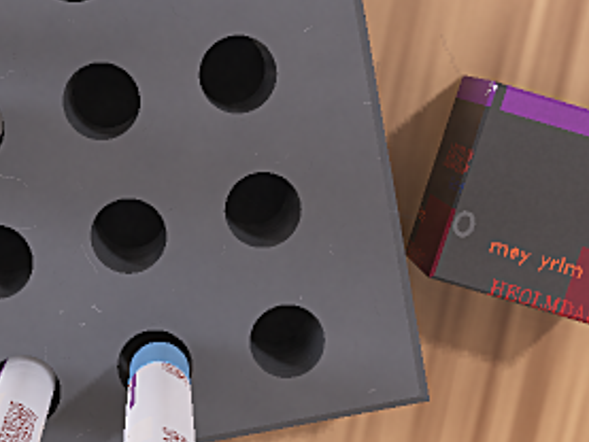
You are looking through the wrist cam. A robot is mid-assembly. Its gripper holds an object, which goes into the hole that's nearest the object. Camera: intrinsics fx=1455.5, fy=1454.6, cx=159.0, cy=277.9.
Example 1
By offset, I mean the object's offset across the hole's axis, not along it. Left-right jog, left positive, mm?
0.7 mm
